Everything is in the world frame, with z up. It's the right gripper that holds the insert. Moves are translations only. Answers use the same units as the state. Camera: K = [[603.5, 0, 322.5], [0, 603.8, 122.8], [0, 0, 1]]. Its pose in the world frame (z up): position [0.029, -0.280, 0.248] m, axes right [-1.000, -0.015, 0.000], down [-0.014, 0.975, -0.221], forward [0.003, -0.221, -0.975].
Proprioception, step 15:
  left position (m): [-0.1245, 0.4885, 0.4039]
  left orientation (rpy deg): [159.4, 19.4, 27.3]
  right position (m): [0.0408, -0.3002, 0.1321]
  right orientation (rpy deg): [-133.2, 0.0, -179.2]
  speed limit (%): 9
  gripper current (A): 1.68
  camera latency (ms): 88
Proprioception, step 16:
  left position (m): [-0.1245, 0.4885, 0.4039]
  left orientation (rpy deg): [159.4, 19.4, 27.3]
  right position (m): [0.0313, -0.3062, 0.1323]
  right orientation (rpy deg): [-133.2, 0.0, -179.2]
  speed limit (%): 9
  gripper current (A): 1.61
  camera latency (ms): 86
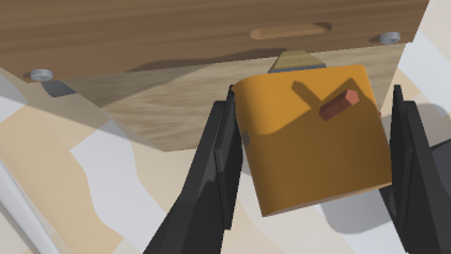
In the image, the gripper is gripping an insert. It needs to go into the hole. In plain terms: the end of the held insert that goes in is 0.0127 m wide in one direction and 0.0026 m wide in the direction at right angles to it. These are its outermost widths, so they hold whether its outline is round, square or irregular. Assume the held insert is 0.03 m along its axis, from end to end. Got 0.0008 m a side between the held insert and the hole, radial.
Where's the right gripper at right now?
[0.0313, -0.3062, 0.1323]
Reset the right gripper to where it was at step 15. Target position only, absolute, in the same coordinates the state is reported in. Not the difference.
[0.0408, -0.3002, 0.1321]
